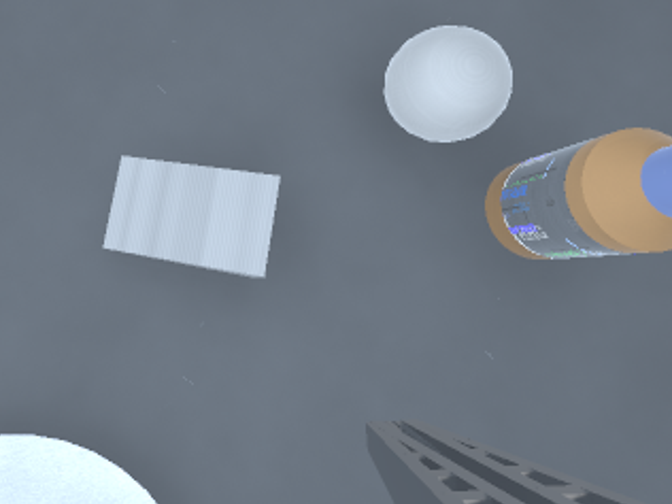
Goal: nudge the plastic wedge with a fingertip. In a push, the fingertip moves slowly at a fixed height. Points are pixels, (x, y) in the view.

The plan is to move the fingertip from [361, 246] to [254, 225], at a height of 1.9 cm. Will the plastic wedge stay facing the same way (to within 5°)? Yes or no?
Yes
